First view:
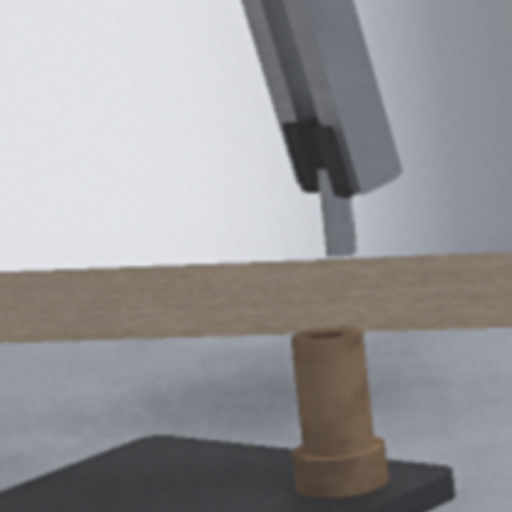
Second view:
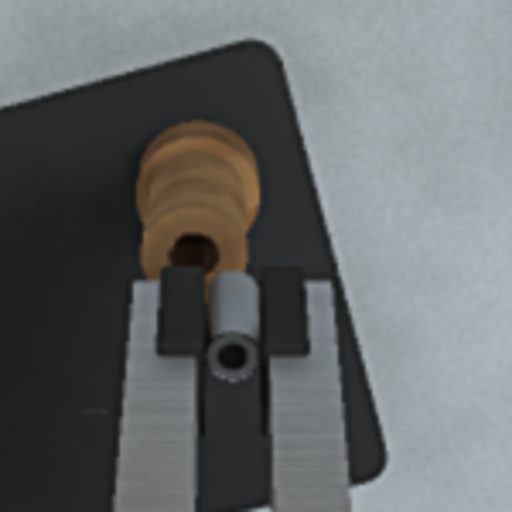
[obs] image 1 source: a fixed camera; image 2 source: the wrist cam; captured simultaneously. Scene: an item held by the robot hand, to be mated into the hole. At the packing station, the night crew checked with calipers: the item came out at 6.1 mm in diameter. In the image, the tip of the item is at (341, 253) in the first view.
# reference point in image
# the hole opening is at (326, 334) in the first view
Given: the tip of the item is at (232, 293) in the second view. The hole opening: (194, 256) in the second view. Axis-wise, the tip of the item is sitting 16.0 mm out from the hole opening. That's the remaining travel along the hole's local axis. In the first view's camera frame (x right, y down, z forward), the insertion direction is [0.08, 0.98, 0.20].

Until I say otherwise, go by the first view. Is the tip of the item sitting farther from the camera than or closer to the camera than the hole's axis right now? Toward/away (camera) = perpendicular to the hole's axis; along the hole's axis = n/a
Closer
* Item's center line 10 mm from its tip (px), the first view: (336, 202)
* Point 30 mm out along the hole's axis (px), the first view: (310, 180)
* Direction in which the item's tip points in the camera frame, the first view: [0.08, 0.98, 0.20]
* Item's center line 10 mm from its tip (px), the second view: (232, 329)
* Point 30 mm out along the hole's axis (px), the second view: (187, 360)
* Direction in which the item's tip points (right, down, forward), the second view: [0.00, -0.45, 0.89]
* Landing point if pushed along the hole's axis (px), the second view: (232, 243)
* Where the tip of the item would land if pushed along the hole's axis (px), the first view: (350, 335)
